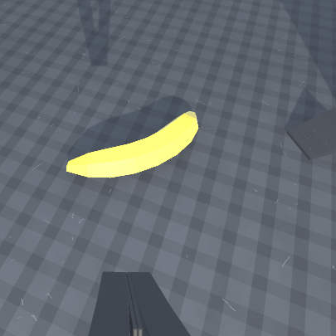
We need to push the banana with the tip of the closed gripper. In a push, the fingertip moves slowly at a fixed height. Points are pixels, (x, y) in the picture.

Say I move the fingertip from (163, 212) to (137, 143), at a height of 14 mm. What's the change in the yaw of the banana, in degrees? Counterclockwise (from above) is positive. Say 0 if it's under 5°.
-24
